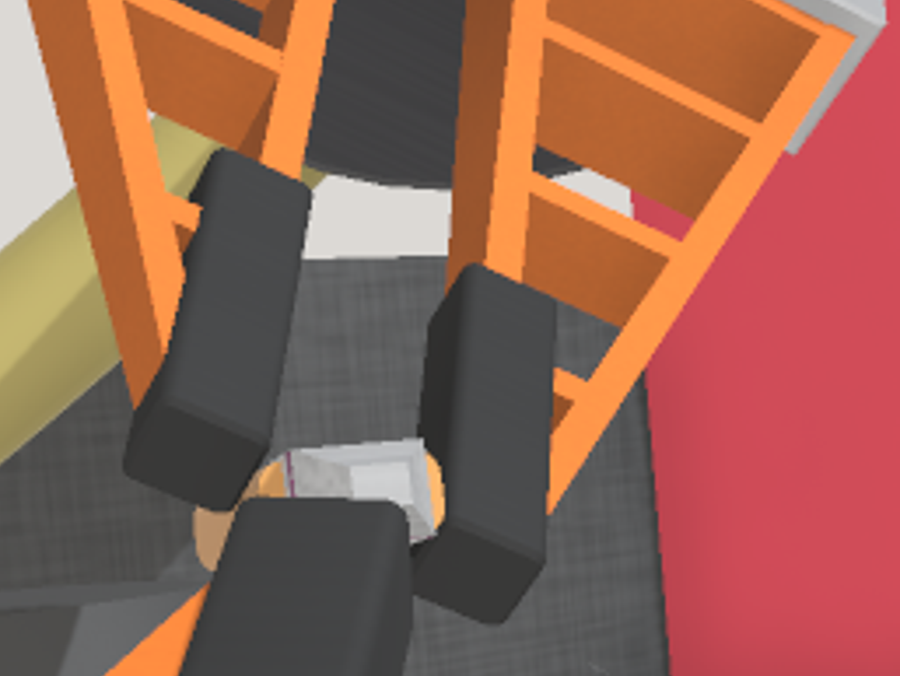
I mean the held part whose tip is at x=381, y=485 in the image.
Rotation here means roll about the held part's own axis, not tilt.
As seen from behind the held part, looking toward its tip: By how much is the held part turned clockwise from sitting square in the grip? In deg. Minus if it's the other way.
28
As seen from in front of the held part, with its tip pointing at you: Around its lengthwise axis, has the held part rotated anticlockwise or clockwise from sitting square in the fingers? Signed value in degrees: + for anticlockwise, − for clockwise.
28
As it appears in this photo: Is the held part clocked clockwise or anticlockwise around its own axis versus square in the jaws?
anticlockwise
